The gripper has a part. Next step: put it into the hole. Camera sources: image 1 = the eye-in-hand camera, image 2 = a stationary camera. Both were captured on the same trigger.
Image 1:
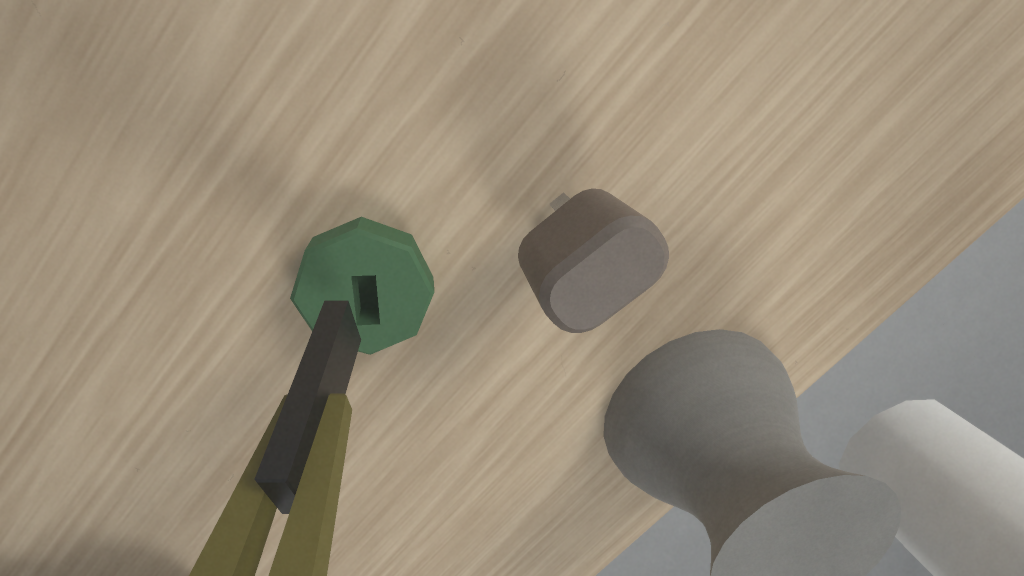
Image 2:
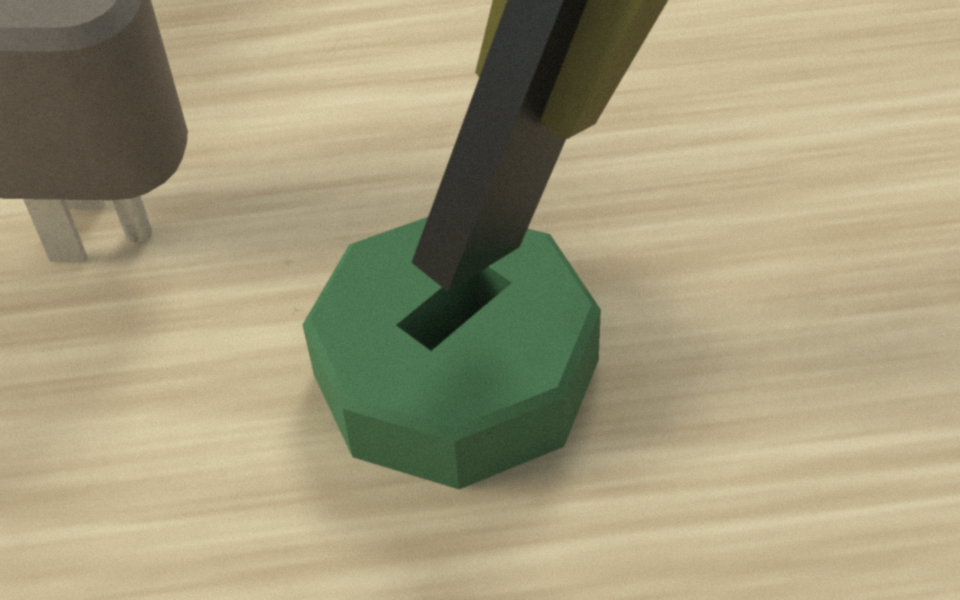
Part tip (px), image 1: [343, 319]
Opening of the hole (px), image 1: [366, 300]
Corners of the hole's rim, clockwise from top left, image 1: [351, 276], [375, 275], [380, 324], [356, 325]
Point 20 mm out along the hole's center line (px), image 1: [359, 330]
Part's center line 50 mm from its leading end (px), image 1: [287, 485]
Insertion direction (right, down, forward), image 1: [-0.17, -0.41, 0.90]
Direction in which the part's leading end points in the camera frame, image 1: [0.00, -0.69, 0.72]
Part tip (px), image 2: [465, 257]
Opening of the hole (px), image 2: [454, 303]
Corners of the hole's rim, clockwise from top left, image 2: [395, 325], [476, 258], [512, 282], [431, 351]
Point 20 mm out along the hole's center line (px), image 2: [446, 213]
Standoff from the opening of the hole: 1.5 cm
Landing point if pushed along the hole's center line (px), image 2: [471, 325]
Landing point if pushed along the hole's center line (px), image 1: [350, 297]
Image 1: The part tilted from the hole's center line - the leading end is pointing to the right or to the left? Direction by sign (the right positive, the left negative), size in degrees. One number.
+2.6
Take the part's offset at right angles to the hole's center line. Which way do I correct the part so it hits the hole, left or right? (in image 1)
right
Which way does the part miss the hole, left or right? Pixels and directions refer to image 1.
left
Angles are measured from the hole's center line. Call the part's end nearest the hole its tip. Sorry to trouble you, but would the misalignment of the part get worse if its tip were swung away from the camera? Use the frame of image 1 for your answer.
No
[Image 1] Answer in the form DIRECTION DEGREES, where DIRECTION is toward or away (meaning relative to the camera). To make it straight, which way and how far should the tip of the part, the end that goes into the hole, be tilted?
away 21.3
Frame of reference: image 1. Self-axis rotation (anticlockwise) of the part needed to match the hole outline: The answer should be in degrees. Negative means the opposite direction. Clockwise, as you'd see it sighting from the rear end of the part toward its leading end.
-3.4
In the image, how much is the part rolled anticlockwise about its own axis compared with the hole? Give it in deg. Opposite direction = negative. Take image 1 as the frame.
+3.4
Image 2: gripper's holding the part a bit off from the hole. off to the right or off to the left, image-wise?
to the right
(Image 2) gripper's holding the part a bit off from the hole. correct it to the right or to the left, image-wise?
to the left
